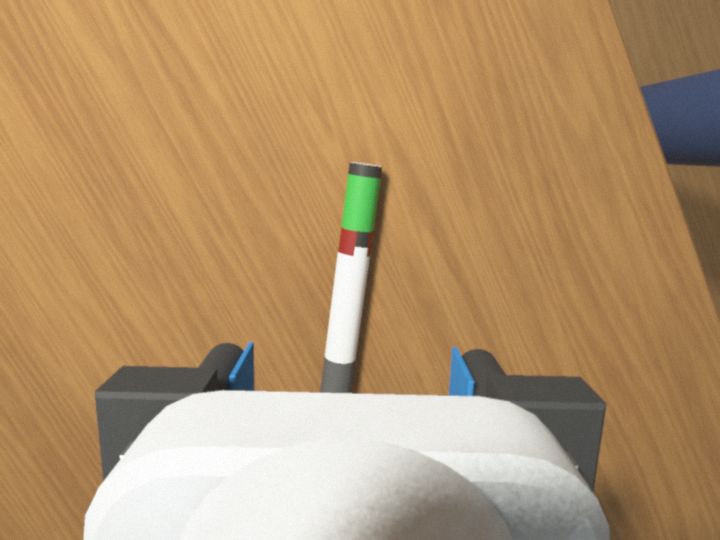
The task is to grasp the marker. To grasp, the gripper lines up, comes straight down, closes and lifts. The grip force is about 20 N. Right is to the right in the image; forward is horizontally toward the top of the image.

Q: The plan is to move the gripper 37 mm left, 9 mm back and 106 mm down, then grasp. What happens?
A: A finger hits the marker on the way in.

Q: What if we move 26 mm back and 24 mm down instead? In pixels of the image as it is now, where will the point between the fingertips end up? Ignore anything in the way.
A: (353, 414)

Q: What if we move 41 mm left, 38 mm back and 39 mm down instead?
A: (250, 423)

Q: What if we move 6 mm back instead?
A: (352, 393)

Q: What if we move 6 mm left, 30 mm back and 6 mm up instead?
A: (333, 476)

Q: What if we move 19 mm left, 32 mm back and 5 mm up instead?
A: (291, 480)

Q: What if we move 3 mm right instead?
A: (361, 374)

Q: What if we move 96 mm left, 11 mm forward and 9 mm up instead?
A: (7, 352)
